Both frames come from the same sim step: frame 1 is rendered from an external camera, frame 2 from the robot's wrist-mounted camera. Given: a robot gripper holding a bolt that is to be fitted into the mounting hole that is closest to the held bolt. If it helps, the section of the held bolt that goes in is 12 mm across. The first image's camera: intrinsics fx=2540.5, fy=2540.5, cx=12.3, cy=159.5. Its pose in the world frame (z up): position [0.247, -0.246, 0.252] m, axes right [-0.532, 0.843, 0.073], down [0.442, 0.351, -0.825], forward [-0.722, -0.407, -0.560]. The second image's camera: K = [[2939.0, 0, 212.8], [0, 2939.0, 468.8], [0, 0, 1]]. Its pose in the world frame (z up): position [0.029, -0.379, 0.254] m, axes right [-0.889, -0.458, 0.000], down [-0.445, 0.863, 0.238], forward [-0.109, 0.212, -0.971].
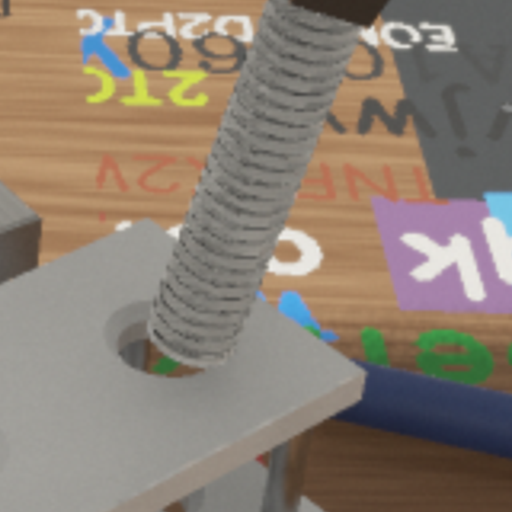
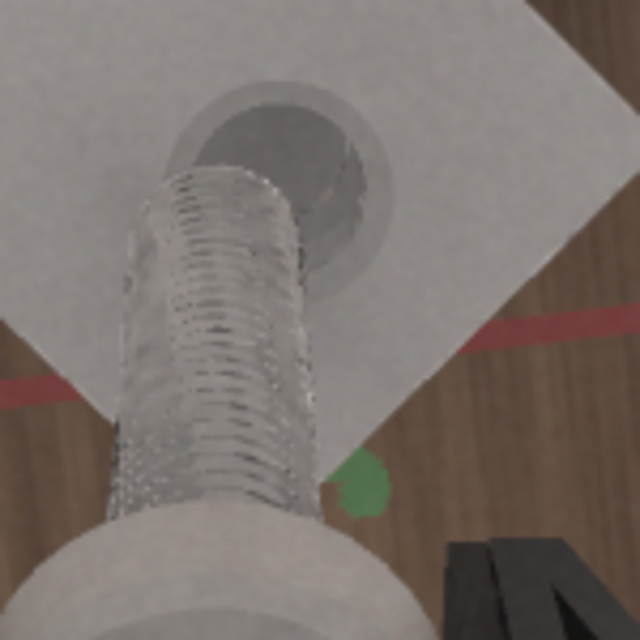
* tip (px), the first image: (189, 338)
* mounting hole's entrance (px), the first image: (165, 337)
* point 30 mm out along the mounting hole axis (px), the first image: (192, 144)
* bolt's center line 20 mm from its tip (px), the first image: (236, 215)
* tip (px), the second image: (216, 243)
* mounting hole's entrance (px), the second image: (278, 195)
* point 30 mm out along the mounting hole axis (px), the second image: (289, 270)
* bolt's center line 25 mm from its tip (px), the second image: (215, 383)
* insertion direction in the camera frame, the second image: [0.00, -0.24, 0.97]
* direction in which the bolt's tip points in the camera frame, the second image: [0.00, -0.41, 0.91]
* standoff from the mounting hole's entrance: 3.6 mm
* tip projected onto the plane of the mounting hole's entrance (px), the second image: (216, 235)
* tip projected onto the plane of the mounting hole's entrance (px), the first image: (186, 360)

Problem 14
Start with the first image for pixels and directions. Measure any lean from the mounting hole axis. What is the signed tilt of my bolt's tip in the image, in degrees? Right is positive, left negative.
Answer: -10°

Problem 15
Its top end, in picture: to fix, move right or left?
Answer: left

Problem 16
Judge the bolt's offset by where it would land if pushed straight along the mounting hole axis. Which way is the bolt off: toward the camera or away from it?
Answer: Toward the camera, 4.2 mm.
